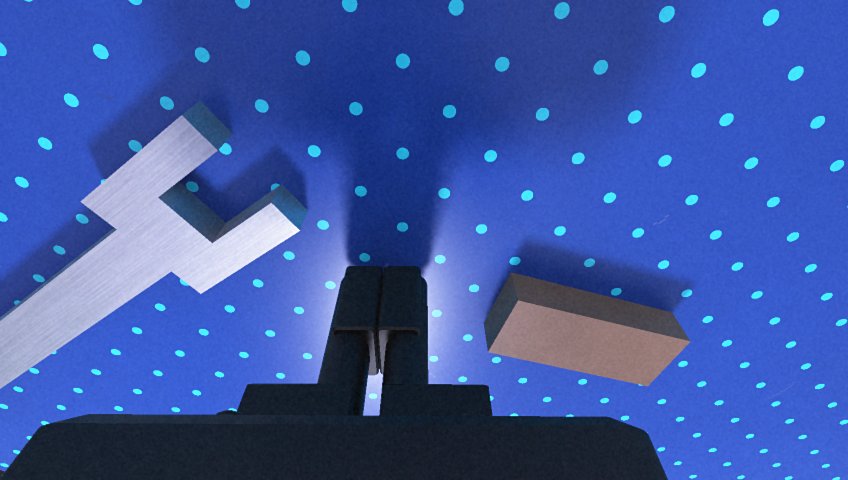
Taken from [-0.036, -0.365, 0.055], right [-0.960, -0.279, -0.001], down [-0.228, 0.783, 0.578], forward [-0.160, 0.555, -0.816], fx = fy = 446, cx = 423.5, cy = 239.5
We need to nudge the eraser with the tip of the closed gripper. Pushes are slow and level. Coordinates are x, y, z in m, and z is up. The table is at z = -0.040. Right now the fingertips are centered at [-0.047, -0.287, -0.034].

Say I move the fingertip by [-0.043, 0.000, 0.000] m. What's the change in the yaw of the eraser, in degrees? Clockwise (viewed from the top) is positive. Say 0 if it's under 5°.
0

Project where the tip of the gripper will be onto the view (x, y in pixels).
[535, 322]

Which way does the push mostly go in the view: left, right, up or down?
right

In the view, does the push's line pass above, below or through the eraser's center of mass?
Through it
